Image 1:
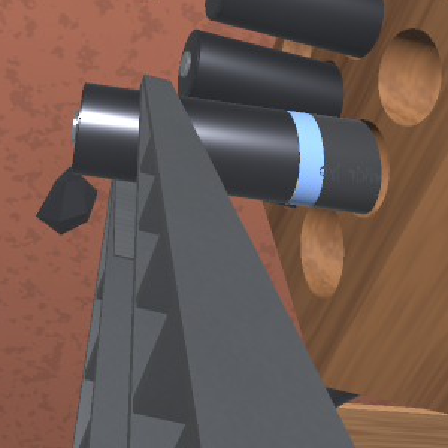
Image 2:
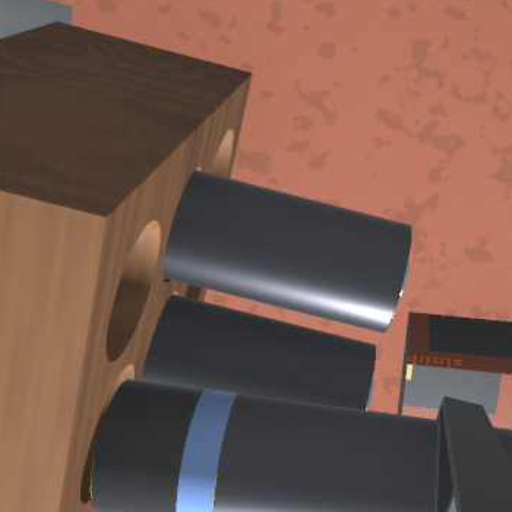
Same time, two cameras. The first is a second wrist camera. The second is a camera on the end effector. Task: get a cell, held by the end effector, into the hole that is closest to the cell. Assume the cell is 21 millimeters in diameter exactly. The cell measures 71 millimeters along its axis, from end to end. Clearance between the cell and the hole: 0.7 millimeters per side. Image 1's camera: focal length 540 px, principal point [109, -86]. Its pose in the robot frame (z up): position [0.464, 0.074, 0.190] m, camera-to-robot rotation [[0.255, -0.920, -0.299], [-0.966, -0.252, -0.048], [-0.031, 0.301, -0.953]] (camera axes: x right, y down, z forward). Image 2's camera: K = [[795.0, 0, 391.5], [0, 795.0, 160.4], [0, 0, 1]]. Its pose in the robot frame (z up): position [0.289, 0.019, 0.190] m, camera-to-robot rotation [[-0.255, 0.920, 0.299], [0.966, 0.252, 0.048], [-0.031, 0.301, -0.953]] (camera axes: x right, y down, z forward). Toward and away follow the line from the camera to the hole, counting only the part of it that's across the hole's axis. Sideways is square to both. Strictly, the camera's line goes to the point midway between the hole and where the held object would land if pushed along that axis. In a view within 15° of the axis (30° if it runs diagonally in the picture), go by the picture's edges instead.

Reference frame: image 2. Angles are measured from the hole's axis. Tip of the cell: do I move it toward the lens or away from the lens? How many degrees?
Toward the lens, 4°
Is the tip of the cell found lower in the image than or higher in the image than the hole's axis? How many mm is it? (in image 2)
1.6 mm lower
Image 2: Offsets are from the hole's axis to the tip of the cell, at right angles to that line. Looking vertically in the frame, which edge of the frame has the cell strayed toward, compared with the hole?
The bottom edge
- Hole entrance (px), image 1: [361, 166]
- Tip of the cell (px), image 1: [360, 165]
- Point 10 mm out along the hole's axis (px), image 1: [323, 157]
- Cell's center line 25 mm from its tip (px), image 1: [259, 151]
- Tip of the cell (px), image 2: [113, 444]
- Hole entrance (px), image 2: [109, 432]
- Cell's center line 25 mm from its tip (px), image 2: [263, 463]
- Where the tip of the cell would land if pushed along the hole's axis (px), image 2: [105, 442]
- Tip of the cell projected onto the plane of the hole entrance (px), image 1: [365, 167]
